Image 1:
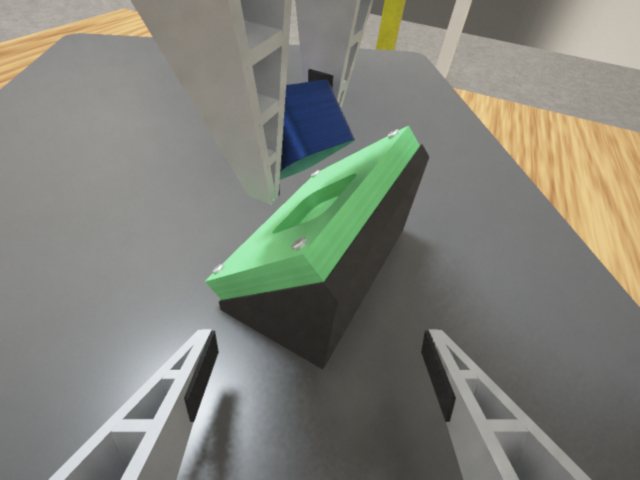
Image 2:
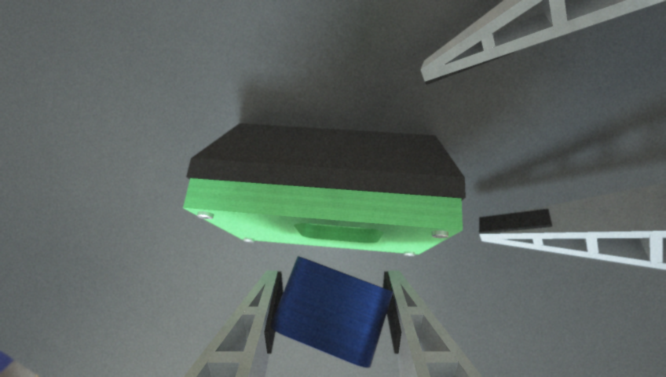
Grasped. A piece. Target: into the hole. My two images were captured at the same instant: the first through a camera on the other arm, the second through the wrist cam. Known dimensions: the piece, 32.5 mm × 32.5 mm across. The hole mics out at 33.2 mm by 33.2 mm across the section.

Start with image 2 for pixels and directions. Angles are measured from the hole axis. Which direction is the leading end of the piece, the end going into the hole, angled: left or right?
right
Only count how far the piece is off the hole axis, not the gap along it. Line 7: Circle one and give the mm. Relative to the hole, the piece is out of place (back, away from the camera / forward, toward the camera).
Forward, toward the camera, 10.8 mm
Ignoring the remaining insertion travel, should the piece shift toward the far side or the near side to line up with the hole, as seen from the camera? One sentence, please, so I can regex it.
It should shift toward the far side.
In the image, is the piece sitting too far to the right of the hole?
Yes
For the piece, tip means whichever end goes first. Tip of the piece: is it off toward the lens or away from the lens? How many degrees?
Toward the lens, 2°
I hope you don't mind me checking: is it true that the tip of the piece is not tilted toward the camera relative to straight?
No
